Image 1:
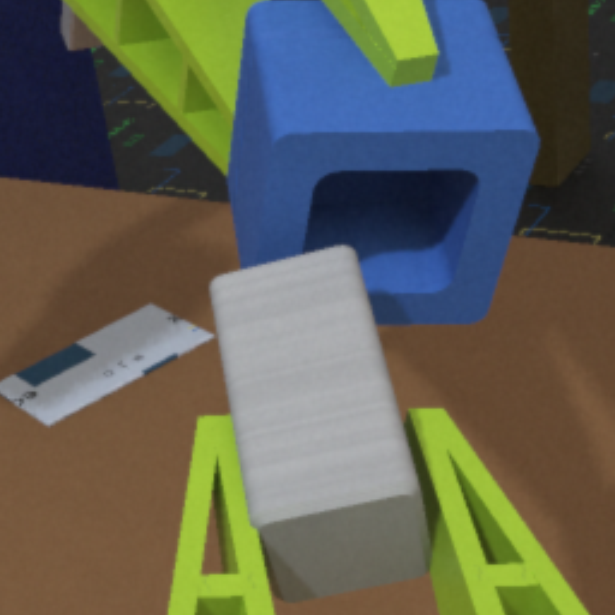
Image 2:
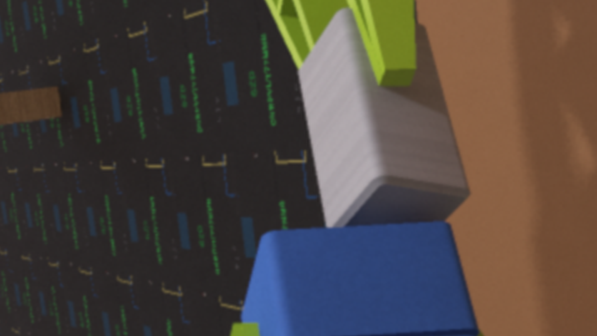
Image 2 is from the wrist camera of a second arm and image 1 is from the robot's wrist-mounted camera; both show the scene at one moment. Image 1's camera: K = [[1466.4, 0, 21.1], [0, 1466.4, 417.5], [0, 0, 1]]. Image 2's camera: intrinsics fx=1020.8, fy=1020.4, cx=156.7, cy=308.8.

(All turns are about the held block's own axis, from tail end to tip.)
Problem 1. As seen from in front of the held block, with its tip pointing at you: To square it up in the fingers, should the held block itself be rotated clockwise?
no
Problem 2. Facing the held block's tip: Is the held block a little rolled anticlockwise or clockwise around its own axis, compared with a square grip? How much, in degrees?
17° clockwise
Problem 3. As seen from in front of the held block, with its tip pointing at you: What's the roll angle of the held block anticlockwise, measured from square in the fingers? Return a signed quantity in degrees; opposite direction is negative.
-17
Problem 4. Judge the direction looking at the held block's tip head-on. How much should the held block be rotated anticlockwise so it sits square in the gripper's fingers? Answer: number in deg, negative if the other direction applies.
+17
